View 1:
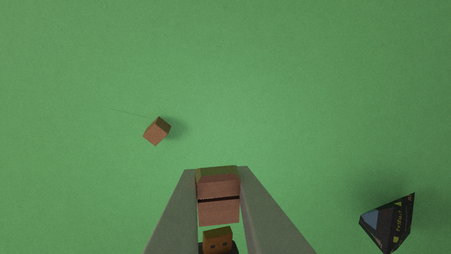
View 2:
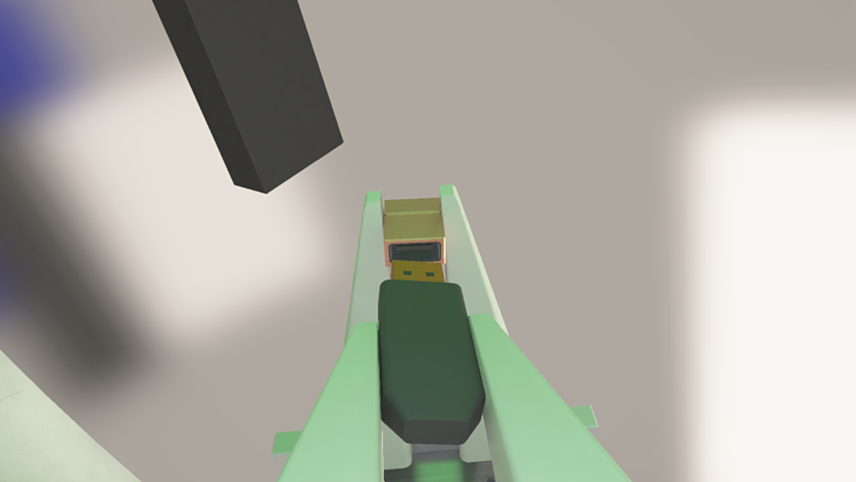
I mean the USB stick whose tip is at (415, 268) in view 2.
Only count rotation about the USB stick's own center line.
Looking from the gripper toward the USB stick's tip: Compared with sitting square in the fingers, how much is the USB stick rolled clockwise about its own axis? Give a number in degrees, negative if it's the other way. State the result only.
9

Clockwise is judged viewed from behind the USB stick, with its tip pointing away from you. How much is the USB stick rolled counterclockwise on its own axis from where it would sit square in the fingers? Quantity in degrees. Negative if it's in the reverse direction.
-9

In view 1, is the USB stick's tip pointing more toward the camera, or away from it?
toward
